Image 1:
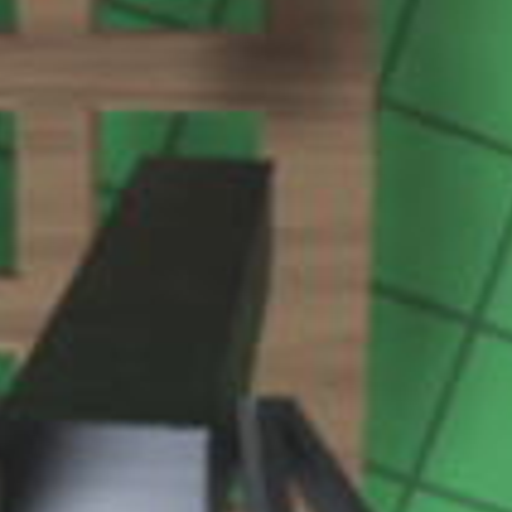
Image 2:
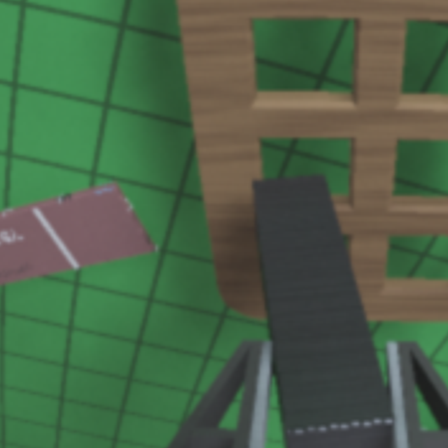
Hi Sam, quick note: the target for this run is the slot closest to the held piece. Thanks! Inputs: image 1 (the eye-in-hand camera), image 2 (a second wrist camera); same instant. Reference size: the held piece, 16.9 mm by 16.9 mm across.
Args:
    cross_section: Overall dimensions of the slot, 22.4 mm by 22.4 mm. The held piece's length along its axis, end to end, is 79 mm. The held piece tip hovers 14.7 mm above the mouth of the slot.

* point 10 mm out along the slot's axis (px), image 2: (304, 202)
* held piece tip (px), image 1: (206, 220)

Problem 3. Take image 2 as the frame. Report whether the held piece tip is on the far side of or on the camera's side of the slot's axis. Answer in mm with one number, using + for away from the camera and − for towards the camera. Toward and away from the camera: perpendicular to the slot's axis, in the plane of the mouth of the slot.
-2.4
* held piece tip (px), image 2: (289, 207)
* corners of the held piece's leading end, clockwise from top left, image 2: (251, 179), (324, 173), (325, 234), (256, 241)
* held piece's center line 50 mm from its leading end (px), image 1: (151, 375)
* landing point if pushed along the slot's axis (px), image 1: (201, 211)

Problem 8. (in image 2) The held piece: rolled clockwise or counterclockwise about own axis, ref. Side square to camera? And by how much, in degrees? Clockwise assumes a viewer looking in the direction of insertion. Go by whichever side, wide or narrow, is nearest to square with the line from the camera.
clockwise, 7.6 degrees
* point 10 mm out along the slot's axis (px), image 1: (181, 196)
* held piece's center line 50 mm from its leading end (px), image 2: (317, 345)
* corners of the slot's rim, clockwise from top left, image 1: (97, 109), (261, 111), (258, 273), (96, 272)

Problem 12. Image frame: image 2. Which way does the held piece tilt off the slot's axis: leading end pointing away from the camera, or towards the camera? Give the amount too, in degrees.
away, 13.5 degrees

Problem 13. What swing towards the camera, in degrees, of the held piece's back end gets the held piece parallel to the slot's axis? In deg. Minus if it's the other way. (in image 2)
-13.5
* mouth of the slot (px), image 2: (305, 175)
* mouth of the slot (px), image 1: (178, 191)

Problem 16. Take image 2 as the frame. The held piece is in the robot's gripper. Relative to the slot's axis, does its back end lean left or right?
right

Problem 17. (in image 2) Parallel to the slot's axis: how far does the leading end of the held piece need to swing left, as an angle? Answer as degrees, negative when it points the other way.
-7.8

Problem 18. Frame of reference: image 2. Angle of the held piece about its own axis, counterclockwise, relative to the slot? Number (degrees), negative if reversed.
0.0
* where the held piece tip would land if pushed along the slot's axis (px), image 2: (292, 167)
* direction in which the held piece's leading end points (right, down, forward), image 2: [-0.15, -0.63, 0.76]

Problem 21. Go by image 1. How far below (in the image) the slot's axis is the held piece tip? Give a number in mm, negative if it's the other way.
+2.7
